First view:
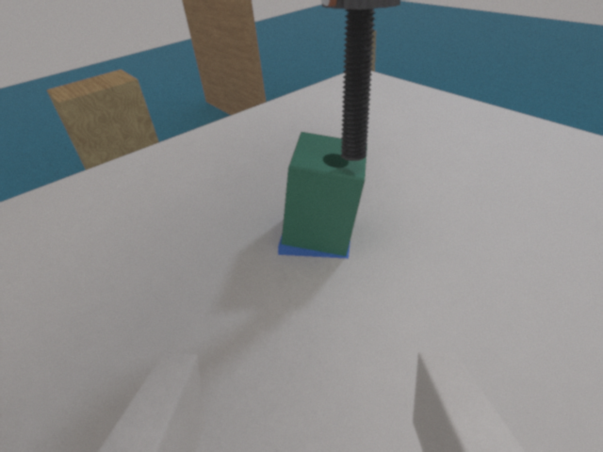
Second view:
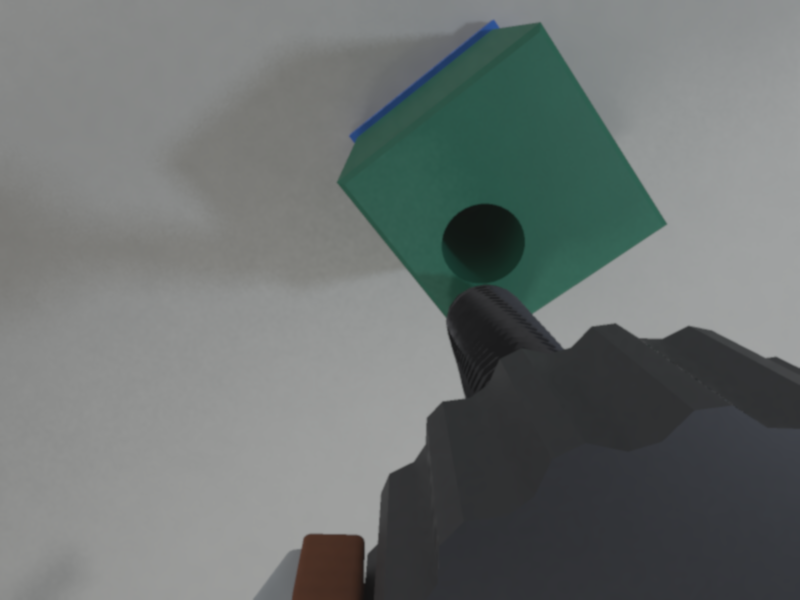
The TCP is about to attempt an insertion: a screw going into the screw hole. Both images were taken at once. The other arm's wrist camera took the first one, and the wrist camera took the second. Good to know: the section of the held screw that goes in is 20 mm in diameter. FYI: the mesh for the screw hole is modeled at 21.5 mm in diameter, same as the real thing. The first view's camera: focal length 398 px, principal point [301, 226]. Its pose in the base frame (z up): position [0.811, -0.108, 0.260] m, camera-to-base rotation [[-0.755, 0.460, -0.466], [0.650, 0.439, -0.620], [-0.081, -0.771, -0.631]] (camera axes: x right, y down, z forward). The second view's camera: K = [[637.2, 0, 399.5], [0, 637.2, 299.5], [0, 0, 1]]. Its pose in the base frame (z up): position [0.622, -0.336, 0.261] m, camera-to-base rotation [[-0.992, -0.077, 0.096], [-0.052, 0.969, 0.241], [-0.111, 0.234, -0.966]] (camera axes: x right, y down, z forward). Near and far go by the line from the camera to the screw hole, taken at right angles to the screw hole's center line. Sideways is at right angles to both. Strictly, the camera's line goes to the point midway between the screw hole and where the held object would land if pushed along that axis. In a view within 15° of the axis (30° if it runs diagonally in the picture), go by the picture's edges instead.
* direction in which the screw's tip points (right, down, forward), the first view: [0.03, 0.83, 0.55]
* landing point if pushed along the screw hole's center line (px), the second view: [479, 303]
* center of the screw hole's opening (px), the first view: [335, 160]
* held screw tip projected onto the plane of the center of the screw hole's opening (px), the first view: [350, 170]
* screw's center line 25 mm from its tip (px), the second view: [500, 349]

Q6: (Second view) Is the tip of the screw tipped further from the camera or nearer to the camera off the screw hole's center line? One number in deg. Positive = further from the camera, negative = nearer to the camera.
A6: +10

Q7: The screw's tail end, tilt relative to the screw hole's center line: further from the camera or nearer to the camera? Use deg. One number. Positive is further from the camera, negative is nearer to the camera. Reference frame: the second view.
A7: -10
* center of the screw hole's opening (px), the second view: [483, 244]
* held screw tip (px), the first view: [353, 156]
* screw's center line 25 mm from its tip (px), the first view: [355, 124]

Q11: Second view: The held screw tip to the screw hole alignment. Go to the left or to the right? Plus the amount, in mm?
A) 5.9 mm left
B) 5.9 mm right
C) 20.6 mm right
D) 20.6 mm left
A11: B

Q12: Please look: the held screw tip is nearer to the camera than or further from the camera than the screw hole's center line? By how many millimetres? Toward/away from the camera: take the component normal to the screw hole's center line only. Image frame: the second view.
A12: 15.2 mm further

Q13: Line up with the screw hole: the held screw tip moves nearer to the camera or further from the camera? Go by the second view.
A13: nearer
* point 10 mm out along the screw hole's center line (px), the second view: [488, 256]
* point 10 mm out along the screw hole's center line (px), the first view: [337, 149]
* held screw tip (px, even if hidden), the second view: [485, 322]

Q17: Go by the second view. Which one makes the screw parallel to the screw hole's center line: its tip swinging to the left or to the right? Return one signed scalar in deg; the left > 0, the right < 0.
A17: -4

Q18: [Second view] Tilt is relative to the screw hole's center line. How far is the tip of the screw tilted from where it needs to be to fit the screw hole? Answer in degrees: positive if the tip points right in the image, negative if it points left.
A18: -4°

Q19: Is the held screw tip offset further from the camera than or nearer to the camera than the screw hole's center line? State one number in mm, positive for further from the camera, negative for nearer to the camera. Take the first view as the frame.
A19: -9.8

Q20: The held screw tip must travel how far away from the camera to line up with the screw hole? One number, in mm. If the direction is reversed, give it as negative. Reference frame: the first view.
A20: +9.8
